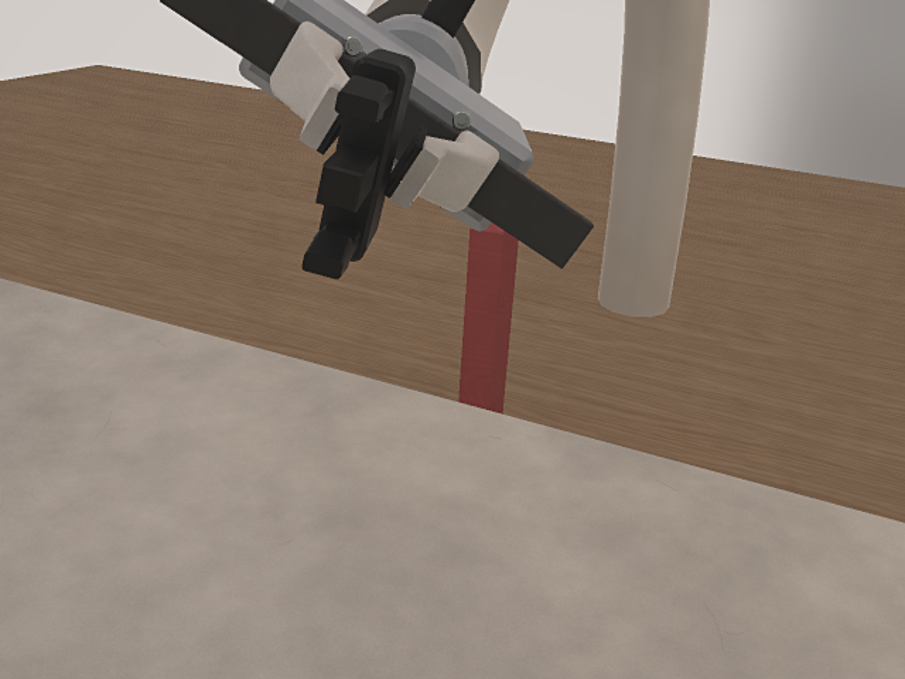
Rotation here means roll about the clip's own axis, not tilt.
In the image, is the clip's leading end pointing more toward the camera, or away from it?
Toward
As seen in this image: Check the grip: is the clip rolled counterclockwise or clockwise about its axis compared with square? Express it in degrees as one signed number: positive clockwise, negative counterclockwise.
-19
